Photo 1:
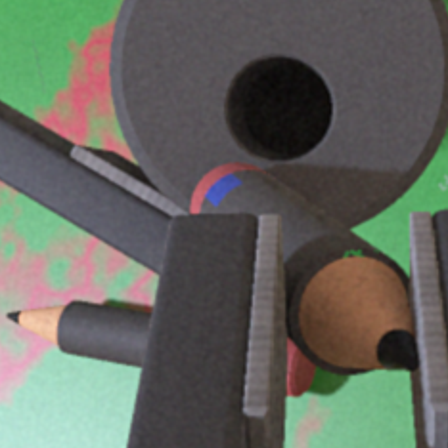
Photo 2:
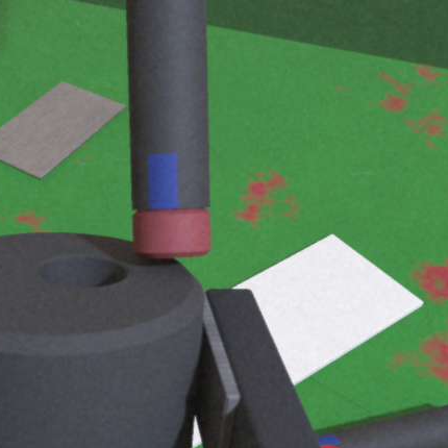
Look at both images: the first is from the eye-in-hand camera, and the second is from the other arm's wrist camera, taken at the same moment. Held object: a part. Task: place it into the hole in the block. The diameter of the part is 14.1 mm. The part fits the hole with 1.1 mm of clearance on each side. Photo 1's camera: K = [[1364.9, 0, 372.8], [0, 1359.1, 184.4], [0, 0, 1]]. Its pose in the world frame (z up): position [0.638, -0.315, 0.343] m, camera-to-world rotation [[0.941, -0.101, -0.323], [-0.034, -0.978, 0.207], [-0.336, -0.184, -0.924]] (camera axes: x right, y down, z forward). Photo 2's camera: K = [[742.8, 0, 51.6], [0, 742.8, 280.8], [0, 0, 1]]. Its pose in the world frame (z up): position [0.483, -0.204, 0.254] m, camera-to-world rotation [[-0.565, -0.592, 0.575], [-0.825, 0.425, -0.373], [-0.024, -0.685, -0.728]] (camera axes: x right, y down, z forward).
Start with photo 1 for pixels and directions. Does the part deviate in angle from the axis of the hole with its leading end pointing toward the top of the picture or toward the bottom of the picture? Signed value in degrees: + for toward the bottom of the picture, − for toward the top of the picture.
-6
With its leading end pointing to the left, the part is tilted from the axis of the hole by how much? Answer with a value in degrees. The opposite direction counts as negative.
15
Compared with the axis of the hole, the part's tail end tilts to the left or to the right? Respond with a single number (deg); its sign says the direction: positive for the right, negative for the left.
15
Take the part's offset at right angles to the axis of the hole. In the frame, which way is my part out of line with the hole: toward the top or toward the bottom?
bottom
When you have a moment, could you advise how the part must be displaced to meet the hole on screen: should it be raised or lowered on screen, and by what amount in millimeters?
Raised, 15 mm
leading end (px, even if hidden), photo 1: (235, 207)
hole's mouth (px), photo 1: (280, 108)
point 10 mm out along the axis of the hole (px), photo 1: (277, 108)
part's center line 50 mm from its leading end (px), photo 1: (317, 279)
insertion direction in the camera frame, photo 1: [-0.02, -0.05, 1.00]
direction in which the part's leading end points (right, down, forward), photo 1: [-0.29, -0.15, 0.95]
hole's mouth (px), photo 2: (82, 269)
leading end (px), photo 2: (171, 255)
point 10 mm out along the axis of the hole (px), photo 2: (83, 216)
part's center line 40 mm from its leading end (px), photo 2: (166, 30)
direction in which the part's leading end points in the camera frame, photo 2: [0.04, 1.00, 0.09]
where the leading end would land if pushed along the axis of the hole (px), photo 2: (171, 266)
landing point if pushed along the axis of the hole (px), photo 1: (236, 206)
